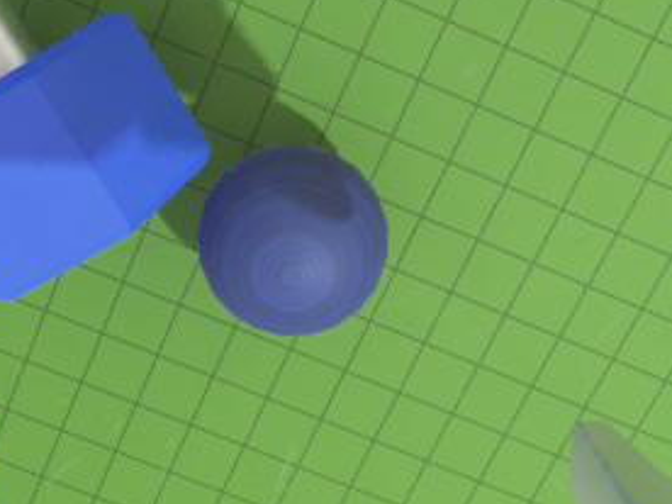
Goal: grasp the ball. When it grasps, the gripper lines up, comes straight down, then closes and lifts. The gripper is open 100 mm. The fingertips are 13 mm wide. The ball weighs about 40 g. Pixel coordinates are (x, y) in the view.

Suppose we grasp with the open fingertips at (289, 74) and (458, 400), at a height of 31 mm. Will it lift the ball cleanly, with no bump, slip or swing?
No
